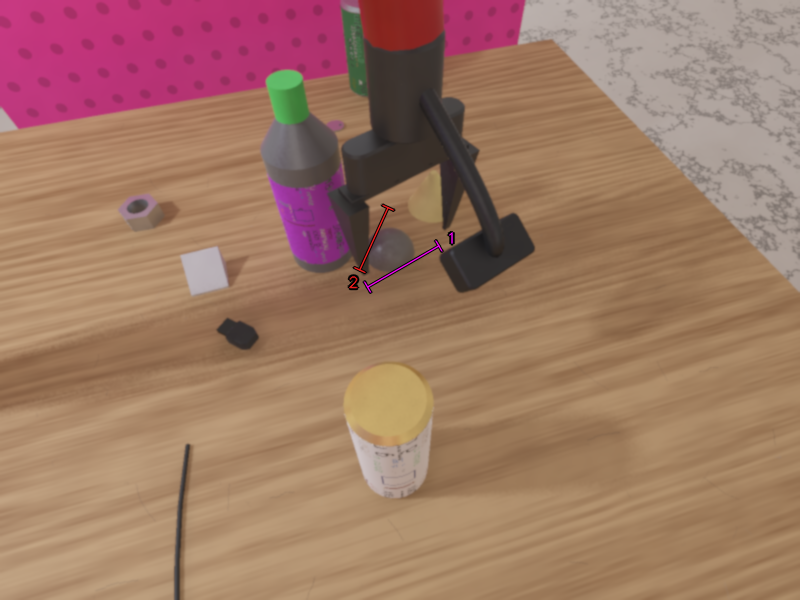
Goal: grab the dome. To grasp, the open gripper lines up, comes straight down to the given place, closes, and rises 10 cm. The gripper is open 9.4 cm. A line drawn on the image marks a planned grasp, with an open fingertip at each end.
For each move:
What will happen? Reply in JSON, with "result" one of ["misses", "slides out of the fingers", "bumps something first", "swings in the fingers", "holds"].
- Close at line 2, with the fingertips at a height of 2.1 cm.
{"result": "bumps something first"}
